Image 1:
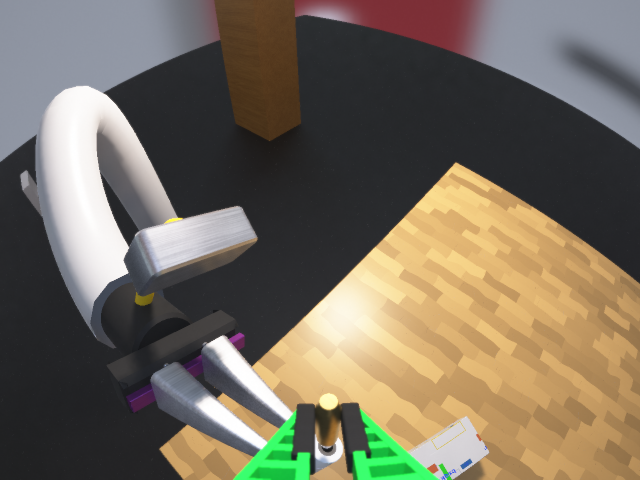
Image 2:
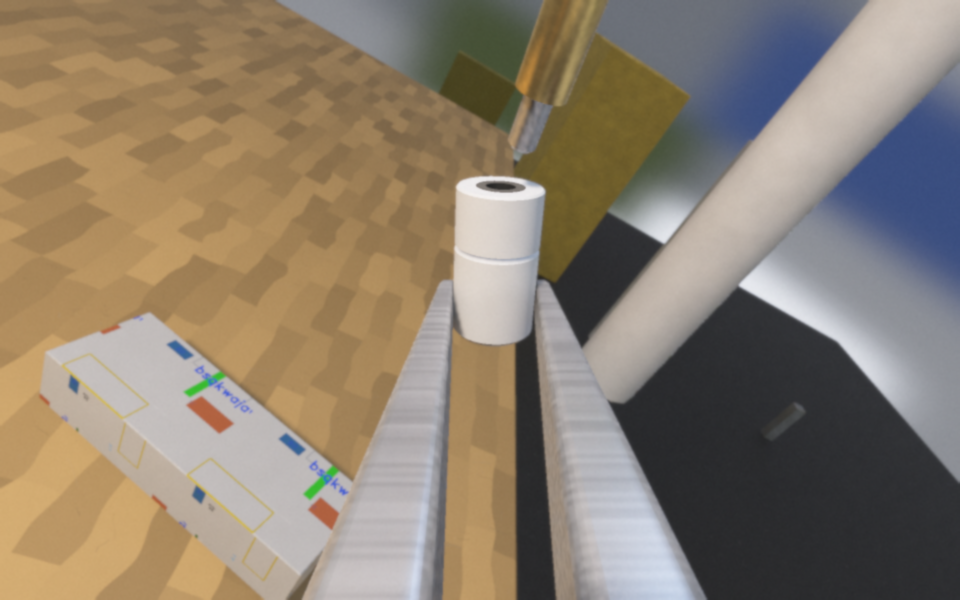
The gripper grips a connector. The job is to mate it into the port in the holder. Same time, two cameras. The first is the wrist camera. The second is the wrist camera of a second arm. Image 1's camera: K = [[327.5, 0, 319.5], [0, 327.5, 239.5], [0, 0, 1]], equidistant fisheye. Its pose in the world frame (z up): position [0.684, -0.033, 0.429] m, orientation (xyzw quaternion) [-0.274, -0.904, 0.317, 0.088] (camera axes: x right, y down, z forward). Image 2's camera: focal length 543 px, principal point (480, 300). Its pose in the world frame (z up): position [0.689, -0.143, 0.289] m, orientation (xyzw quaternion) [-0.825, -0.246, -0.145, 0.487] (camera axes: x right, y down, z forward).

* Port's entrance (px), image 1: (327, 446)
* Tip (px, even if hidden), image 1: (326, 443)
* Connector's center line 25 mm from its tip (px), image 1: (327, 426)
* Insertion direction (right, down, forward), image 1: [-0.37, 0.75, 0.55]
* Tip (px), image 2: (520, 147)
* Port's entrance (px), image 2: (500, 186)
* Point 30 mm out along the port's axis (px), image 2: (511, 16)
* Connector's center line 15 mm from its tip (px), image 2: (549, 70)
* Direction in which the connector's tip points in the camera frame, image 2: [-0.29, 0.71, 0.65]
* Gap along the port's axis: 8.0 mm
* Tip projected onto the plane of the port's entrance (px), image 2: (516, 189)
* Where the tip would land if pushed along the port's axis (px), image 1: (320, 448)
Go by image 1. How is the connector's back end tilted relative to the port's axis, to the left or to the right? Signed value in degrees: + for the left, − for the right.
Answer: 22
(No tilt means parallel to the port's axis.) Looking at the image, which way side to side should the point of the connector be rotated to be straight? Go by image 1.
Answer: Left
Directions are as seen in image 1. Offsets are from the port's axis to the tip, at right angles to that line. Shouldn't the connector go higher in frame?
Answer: Yes
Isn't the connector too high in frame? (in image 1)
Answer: No
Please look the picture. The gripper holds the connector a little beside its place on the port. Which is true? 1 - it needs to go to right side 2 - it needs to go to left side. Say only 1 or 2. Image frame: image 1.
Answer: 1
